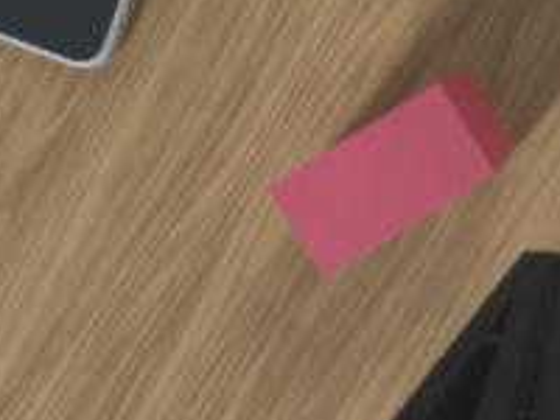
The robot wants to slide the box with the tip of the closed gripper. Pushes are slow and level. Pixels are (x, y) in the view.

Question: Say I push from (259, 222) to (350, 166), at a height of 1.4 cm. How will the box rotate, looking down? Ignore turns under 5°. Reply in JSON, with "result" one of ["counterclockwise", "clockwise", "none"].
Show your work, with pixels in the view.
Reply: In the view, it goes mostly right.
The center of mass is at (401, 166). Projected to the push's height, it's at (410, 160).
The push's line passes above the center of mass.
Pushing right, above the center of mass, turns it clockwise.
Answer: {"result": "clockwise"}
